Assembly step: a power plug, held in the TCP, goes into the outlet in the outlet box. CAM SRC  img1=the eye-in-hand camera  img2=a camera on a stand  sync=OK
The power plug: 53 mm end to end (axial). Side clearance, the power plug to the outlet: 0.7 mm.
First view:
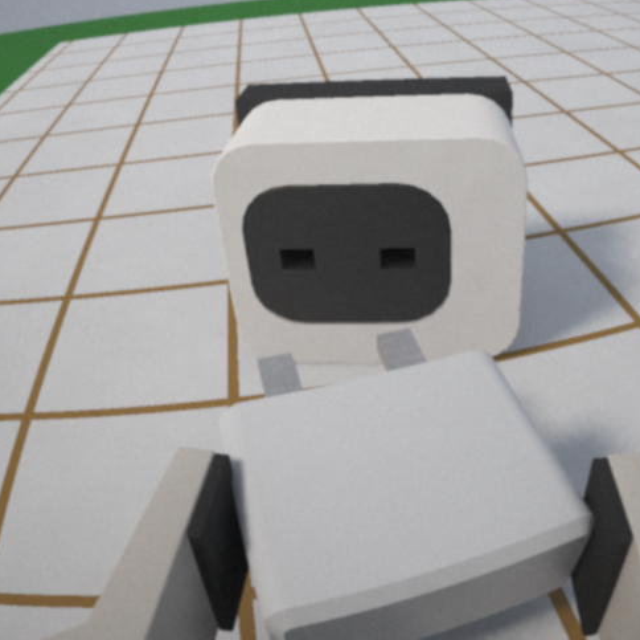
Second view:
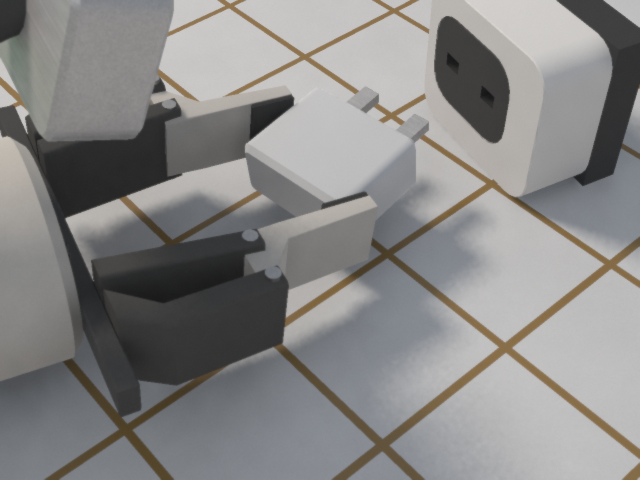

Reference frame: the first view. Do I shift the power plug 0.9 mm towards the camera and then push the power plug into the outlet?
No. Tilt the power plug's tail end 21° left and 2° towards the camera, pivoting on its tip. Roll it 2° counterclockwise, as seen from its tail end. Then make that move, and slide it straight in.
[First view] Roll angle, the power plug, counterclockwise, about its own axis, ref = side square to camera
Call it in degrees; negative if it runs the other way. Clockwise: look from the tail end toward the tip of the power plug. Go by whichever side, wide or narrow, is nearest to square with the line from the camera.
-11
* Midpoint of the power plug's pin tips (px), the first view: (334, 349)
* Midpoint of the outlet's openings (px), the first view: (347, 259)
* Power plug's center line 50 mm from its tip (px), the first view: (434, 594)
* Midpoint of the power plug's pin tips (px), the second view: (397, 107)
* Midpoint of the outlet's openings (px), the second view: (469, 80)
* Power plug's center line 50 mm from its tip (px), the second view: (298, 193)
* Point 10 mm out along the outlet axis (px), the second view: (445, 88)
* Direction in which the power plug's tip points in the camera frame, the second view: [0.68, -0.61, 0.41]
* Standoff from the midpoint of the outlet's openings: 29.5 mm
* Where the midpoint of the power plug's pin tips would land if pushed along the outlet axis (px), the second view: (469, 82)
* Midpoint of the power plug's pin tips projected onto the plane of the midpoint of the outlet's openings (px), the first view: (348, 262)
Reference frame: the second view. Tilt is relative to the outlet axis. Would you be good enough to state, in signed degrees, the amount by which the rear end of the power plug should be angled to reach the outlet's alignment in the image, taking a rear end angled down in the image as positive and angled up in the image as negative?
-19°
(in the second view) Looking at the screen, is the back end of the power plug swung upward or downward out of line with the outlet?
downward
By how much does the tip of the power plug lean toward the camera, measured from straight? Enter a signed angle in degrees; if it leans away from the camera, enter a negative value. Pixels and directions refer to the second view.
-10°
